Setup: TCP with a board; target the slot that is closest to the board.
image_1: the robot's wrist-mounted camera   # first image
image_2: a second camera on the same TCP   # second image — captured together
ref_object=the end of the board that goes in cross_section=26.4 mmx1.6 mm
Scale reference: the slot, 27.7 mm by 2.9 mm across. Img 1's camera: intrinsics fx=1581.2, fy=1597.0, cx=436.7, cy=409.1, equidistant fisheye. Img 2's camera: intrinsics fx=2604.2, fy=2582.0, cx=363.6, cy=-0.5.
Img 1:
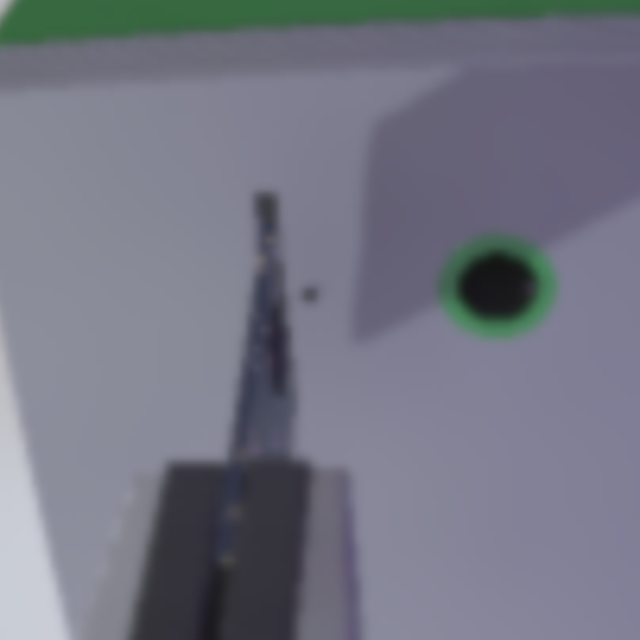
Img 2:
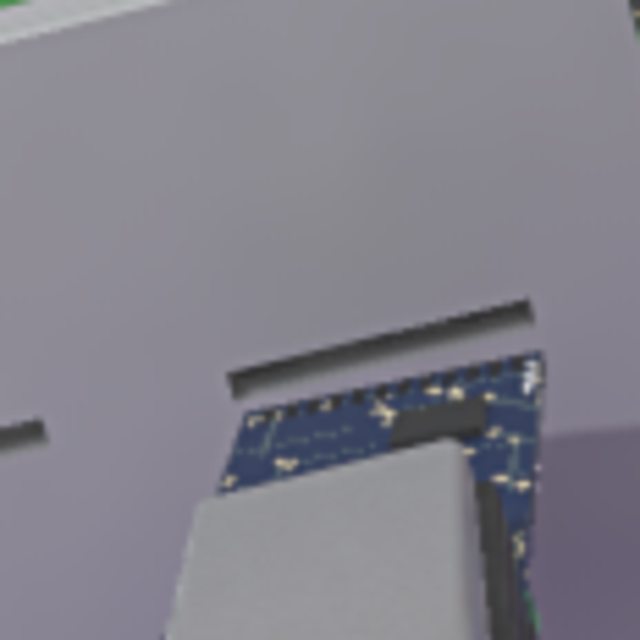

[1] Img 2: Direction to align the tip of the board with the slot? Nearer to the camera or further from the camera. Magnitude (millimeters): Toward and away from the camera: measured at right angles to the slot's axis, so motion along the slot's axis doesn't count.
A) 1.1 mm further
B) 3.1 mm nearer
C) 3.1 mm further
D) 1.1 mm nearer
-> D
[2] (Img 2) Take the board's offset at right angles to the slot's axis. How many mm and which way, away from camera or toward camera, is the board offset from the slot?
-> 1.1 mm away from the camera.
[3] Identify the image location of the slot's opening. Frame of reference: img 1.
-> [274, 295]
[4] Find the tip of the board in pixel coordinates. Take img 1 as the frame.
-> [280, 317]
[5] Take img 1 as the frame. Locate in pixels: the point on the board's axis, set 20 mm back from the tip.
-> [267, 427]
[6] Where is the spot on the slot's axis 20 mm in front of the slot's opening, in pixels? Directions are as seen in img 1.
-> [260, 385]
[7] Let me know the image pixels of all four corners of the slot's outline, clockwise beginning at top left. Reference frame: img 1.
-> [252, 193], [277, 192], [296, 391], [273, 392]
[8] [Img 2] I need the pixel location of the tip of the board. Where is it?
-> [395, 388]
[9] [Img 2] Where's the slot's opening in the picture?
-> [381, 350]
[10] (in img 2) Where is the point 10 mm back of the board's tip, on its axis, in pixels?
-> [384, 435]
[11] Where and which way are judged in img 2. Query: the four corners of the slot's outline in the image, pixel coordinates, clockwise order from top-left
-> [225, 372], [529, 298], [537, 328], [234, 402]
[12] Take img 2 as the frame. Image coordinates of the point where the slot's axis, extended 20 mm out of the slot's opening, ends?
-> [382, 437]
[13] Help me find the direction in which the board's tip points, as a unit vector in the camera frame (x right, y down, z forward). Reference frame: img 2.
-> [0.10, -0.24, 0.97]
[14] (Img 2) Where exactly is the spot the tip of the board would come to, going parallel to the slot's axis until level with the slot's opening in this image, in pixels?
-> [394, 361]
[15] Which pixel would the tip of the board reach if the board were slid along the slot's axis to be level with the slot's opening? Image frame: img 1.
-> [284, 289]
